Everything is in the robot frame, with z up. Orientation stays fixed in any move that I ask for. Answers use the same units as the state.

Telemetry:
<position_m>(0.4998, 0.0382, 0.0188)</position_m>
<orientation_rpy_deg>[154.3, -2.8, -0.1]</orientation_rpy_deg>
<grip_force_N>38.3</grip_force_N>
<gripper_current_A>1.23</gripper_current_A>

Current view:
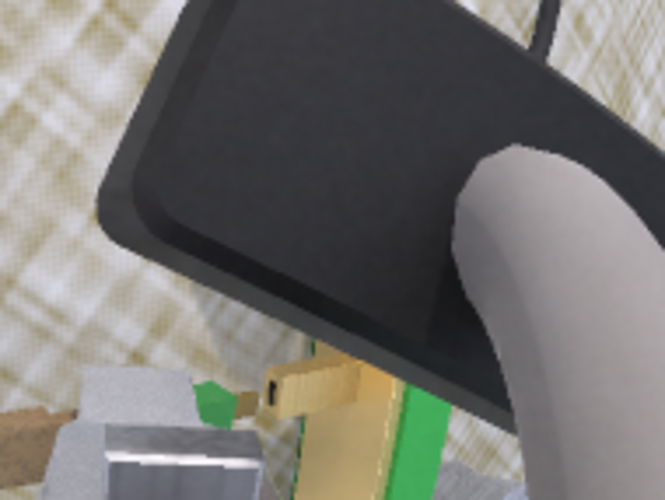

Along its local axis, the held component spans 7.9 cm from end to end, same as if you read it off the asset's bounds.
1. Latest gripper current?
1.23 A
